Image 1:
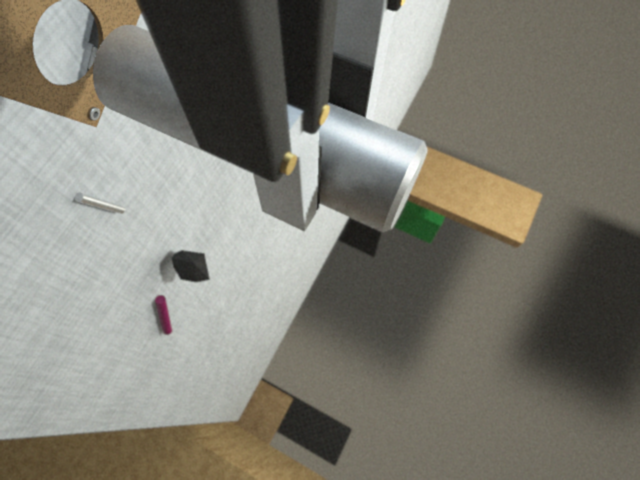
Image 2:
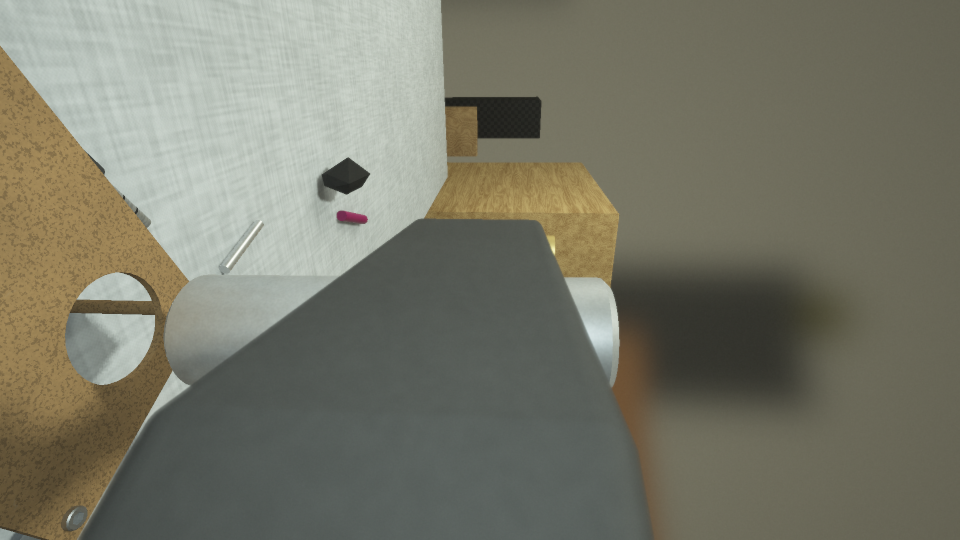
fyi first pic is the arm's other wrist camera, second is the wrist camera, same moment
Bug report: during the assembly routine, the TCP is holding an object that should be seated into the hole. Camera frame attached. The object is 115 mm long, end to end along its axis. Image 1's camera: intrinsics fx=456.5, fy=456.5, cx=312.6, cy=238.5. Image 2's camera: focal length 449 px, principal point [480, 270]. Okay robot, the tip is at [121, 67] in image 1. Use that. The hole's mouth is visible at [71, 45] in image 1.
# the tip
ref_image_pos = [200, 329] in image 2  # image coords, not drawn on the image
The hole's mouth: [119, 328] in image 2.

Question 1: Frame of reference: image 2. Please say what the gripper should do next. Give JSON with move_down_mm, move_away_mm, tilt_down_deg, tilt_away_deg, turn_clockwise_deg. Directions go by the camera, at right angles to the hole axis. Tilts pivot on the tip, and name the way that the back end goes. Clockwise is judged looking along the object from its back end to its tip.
{"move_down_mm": 0.2, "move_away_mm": -0.3, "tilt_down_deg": 1, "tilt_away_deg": 0, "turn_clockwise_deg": 0}
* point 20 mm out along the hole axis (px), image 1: [112, 63]
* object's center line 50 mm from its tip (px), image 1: [236, 116]
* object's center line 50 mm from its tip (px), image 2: [370, 332]
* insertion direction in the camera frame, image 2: [-1.00, -0.02, 0.06]
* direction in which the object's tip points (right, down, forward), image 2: [-1.00, -0.01, 0.06]
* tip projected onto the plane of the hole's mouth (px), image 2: [120, 327]
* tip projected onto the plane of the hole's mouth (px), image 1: [71, 45]

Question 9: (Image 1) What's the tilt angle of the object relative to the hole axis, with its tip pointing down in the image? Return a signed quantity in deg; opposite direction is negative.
1

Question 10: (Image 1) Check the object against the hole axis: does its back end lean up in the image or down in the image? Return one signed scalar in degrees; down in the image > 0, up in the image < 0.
-1
